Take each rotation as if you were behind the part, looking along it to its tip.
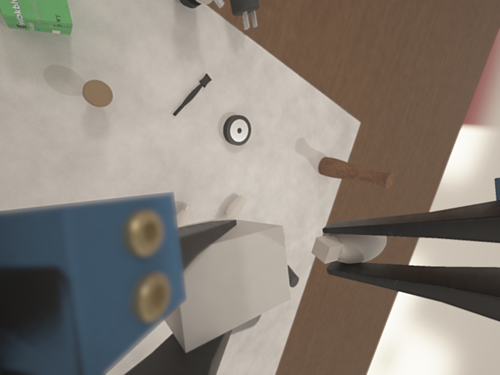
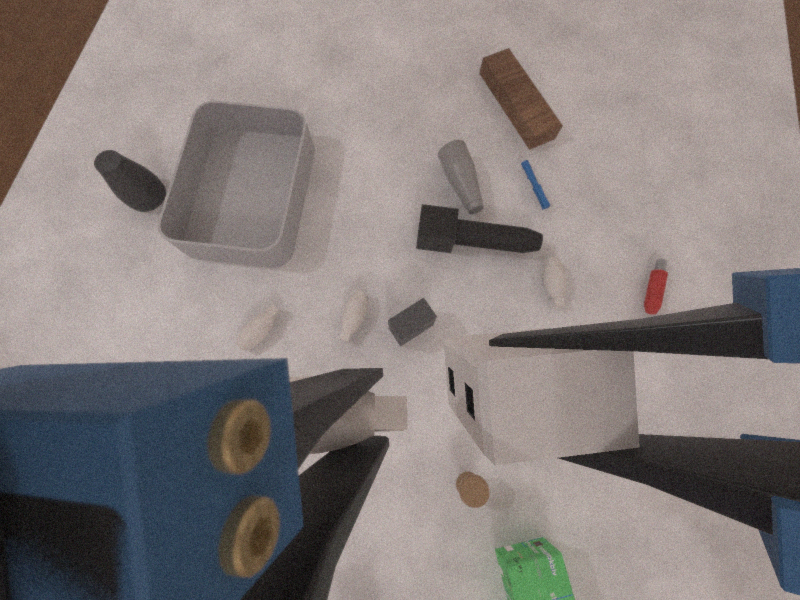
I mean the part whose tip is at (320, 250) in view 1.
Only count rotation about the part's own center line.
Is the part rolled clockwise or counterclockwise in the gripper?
counterclockwise

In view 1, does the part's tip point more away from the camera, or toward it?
toward
